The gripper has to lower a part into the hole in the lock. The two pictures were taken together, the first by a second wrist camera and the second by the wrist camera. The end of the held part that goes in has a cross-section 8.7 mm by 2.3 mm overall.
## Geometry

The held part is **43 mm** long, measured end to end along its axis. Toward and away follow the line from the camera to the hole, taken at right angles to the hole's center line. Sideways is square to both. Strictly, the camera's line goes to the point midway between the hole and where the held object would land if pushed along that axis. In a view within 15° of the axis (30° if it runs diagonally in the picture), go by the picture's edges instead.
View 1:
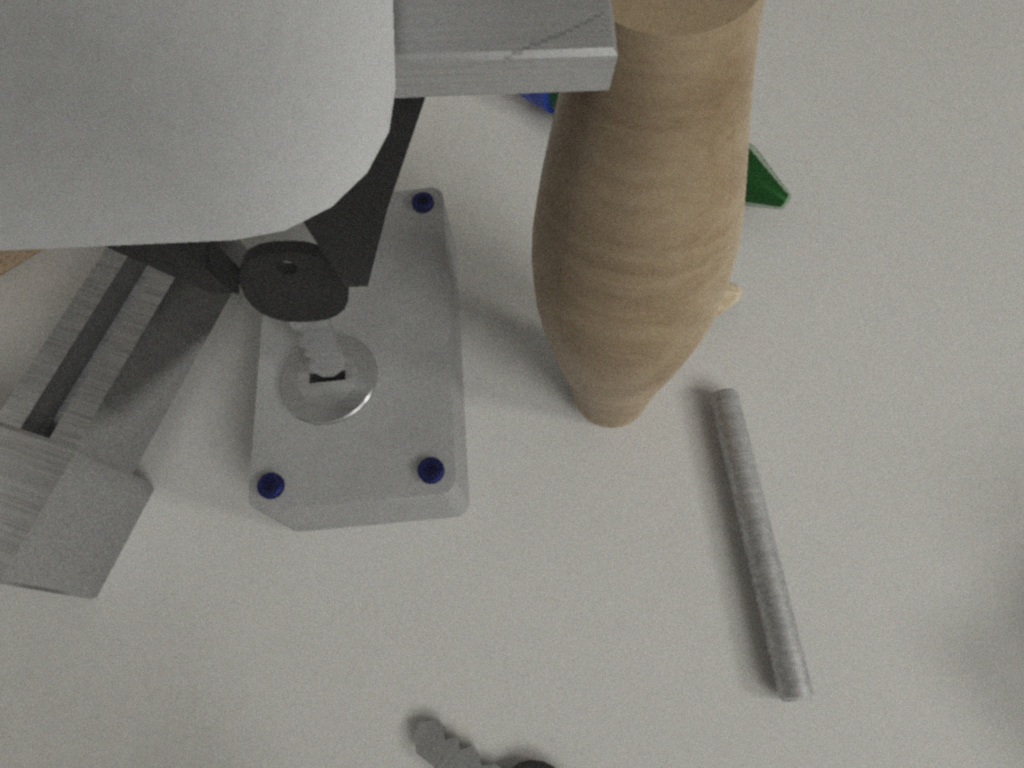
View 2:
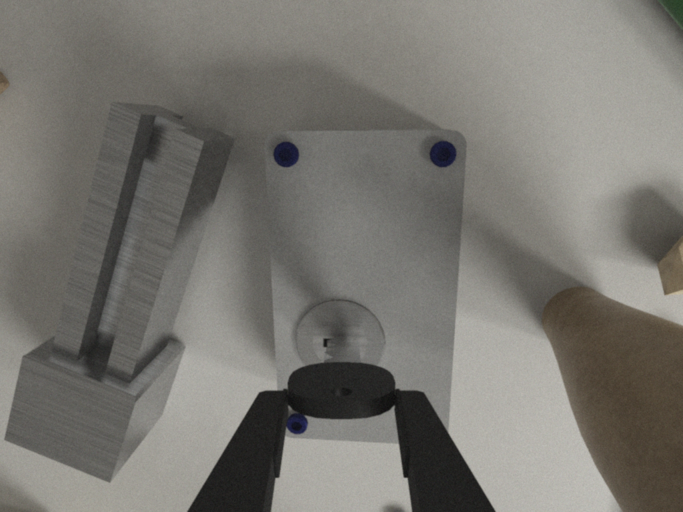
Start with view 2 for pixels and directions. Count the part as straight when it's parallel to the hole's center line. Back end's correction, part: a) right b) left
b
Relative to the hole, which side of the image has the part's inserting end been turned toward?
Left
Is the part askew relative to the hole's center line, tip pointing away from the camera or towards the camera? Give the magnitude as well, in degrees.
11° away
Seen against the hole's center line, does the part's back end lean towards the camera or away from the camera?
Towards
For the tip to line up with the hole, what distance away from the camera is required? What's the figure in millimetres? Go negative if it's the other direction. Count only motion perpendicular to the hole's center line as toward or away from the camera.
+0.9
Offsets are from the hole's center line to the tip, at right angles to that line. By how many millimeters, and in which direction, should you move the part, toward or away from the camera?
0.9 mm away from the camera
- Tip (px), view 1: x=328, y=372
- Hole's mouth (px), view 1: x=327, y=376
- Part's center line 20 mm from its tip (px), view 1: x=309, y=321
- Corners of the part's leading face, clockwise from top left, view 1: x=323, y=369, x=334, y=368, x=333, y=376, x=323, y=377
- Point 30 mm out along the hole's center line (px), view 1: x=281, y=318
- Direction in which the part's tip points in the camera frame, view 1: [-0.01, 0.56, 0.83]
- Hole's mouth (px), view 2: x=339, y=343
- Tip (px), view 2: x=341, y=341
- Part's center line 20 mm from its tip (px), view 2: x=341, y=366
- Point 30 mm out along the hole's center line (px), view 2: x=325, y=409
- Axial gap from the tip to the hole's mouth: 0.5 mm
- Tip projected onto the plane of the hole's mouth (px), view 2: x=341, y=340
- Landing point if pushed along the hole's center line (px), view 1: x=329, y=373
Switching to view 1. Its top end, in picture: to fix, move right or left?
left
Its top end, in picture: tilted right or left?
right
